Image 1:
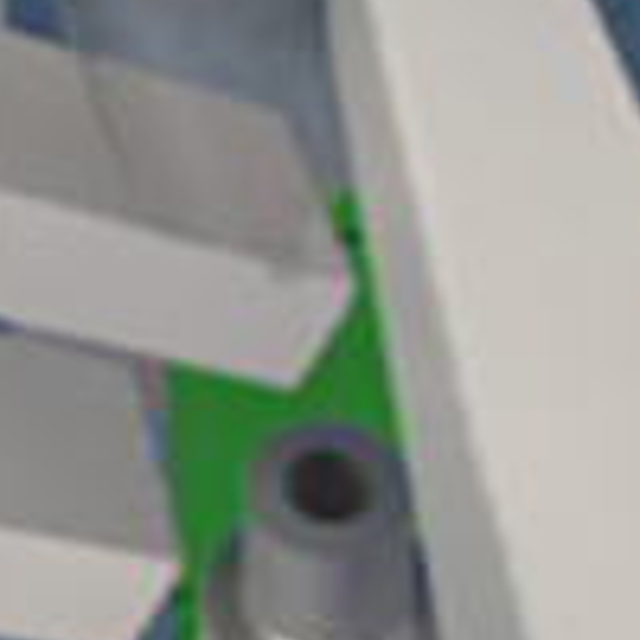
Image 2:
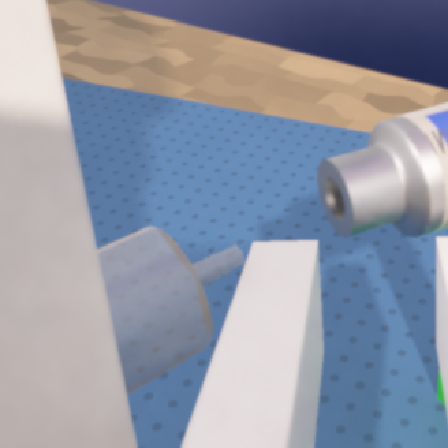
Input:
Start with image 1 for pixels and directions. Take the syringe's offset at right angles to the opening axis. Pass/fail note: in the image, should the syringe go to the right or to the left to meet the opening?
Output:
To the right
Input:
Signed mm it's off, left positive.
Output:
4 mm
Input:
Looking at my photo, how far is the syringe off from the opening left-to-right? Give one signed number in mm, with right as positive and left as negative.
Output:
-4 mm
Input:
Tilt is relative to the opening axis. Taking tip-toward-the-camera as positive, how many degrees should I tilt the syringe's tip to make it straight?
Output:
3 degrees
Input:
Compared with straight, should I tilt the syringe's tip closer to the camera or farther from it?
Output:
Closer to the camera.
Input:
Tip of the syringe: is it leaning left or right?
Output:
Right.
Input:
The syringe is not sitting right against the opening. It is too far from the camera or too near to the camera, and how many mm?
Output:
Too far from the camera, by 3 mm.
